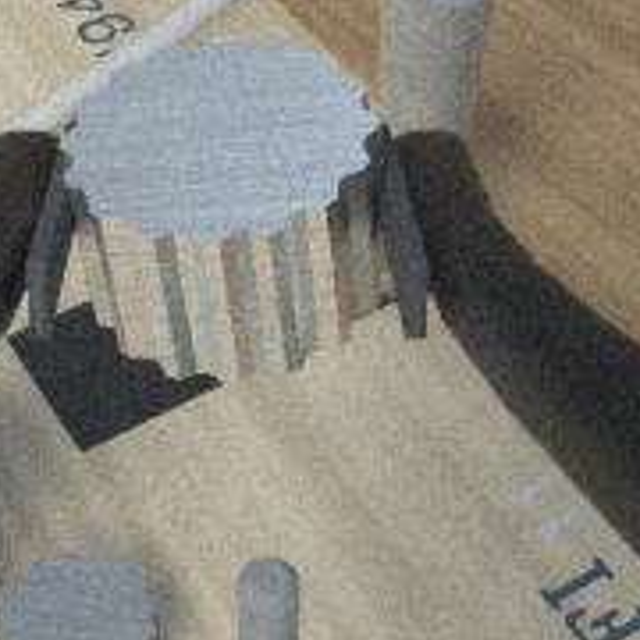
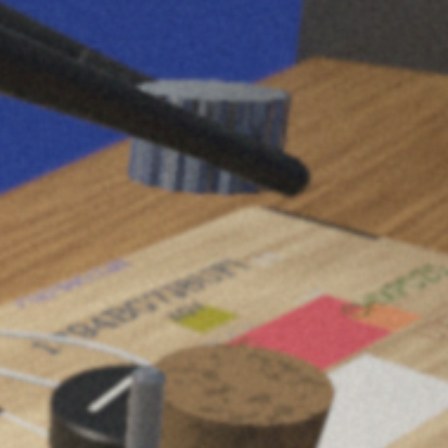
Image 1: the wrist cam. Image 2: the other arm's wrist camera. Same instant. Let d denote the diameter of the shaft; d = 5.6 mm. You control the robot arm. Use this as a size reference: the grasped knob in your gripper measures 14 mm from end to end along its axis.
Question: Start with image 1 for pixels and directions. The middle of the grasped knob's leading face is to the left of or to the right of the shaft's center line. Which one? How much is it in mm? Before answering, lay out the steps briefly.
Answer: Leading end at [238, 270], shaft at [269, 577]
Gap along the axis ≈ 31.5 mm
Pushed straight on, it lands at [237, 502]
Its miss has a component of 33.3 px to the left
Scale that way ≈ 11.26 px/mm
Offset = 33.3 / 11.26 = 3.0 mm
So: left, 3.0 mm
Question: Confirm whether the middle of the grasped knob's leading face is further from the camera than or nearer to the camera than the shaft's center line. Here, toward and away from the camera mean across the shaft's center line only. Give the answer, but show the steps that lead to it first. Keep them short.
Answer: Image 1: leading end at [238, 270], shaft at [269, 577]
Image 2: leading end at [202, 180], shaft at [149, 369]
Let g be the gap along the axis, d the offset away from image 1's camera, and s the offset to the right in image 1
s ≈ -3.0 mm
In image 1 it looks 23.1 mm out along the axis: 0.53 g + 0.85 d + 0.01 s = 23.1
In image 2 it looks 30.7 mm out along the axis: 0.9 g + 0.15 d - 0.41 s = 30.7
Solving: g = 31.5 mm, d = 7.6 mm
So: further
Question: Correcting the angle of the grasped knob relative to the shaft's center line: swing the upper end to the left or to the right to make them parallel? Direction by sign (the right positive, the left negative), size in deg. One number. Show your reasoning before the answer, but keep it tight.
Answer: Leading end at [238, 270]
10 mm back along its center line: [224, 175]
If it were straight, that would be at [239, 181]
The difference has a component of 15.1 px to the left
At about 13.43 px/mm, that's 15.1 / 13.43 = 1.1 mm
Its upper end leans asin(1.1 / 10) = 6° that way, so its leading end points to the right
So: 6
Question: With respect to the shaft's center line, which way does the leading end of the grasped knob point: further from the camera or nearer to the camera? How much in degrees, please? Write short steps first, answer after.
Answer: If it were straight, the grasped knob would be seen about 41° from end-on
It's seen about 46° from end-on
Its upper end leans 46 - 41 = 5° further from the camera, so its leading end points nearer to the camera
So: nearer, 5°
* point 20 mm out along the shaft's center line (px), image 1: [273, 440]
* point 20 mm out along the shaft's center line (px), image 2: [157, 258]
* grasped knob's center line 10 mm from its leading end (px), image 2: [209, 117]
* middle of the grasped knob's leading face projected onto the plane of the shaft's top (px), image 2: [187, 358]
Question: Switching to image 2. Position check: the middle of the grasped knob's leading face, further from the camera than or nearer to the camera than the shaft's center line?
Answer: further
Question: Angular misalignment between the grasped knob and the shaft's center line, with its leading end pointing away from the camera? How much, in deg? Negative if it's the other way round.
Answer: -8
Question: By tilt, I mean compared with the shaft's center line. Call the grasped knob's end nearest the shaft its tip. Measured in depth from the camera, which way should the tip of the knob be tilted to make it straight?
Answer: Away from the camera
